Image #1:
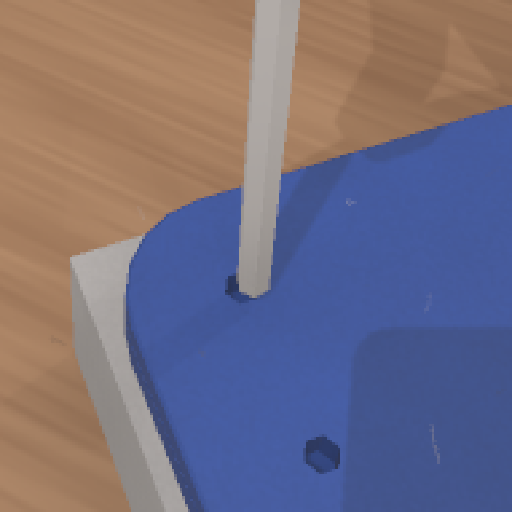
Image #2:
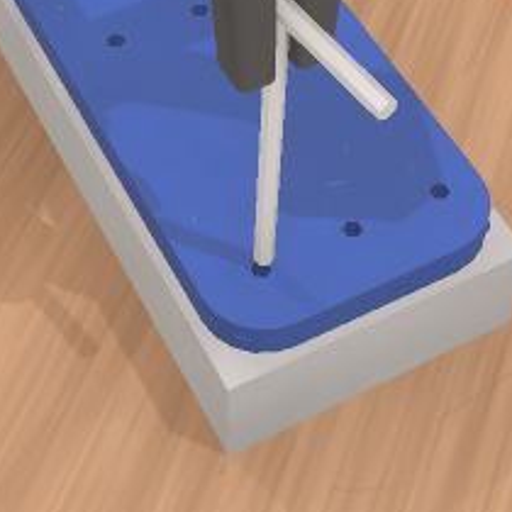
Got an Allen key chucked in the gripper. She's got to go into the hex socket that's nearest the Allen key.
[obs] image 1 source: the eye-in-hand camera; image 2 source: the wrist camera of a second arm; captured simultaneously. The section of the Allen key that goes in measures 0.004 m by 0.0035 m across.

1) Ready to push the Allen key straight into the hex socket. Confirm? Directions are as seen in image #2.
No. Swing the Allen key's back end 3° to the far side, pivoting on its lower end. Twist it 10° clockwise, as seen from its back end. Shift the Allen key 0.5 mm left and 1.1 mm to the near side. Then slide it straight in.
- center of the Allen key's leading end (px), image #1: (252, 283)
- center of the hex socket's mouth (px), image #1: (242, 287)
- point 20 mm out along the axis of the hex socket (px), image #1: (258, 193)
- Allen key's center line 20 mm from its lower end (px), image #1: (260, 190)
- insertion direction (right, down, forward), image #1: [0.00, 0.66, 0.75]
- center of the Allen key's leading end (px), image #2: (263, 258)
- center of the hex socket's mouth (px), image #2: (260, 269)
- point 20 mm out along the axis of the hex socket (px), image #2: (261, 209)
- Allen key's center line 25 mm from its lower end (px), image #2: (268, 186)
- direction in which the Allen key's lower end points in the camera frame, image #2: [-0.06, 0.62, 0.78]
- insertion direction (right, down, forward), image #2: [-0.03, 0.66, 0.75]
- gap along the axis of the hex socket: 2.2 mm
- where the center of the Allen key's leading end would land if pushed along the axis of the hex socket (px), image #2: (263, 264)
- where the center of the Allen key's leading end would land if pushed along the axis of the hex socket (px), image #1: (251, 292)
